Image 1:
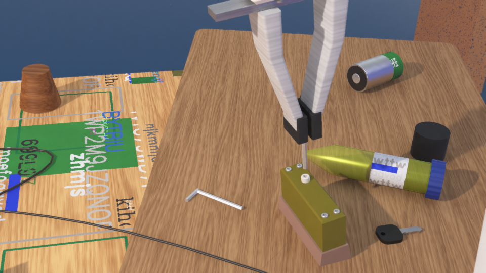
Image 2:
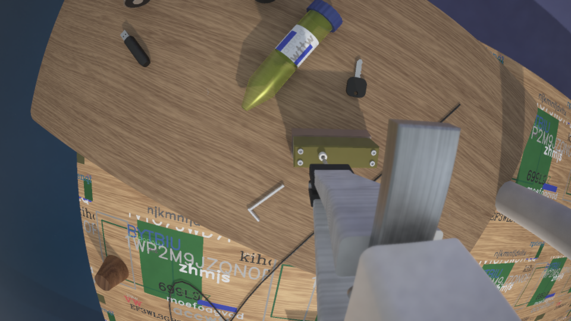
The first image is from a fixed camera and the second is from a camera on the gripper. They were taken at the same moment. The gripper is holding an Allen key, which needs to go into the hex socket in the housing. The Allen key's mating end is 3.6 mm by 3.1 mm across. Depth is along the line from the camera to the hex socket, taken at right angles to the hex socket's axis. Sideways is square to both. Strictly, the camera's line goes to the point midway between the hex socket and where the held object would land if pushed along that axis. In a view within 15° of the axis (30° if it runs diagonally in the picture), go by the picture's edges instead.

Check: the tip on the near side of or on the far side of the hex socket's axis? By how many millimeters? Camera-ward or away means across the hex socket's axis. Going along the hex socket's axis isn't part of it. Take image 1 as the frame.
0.0 mm

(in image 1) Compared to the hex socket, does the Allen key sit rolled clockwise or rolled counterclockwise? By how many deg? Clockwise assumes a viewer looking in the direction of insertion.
Unclear from this view: probably between 17° clockwise and 38° counterclockwise. I'd look again from closer, or from another side.

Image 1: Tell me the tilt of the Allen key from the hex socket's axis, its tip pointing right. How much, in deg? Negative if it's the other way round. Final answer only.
0

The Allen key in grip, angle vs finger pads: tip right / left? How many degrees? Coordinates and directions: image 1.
0°
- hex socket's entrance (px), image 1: (305, 176)
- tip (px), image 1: (305, 168)
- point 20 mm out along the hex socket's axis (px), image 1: (304, 156)
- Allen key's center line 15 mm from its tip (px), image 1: (304, 153)
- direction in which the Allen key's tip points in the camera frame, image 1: [0.09, 0.81, 0.58]
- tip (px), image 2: (324, 160)
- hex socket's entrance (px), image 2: (323, 157)
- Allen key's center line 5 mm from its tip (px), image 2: (325, 162)
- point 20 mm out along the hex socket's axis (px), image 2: (326, 166)
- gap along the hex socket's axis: 7.9 mm
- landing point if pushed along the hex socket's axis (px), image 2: (323, 157)
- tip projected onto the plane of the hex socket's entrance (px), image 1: (305, 176)

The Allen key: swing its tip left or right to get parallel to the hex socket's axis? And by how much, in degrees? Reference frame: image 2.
Can't tell exactly from this view: probably between 15° left and 17° right. I'd look again from closer, or from another side.
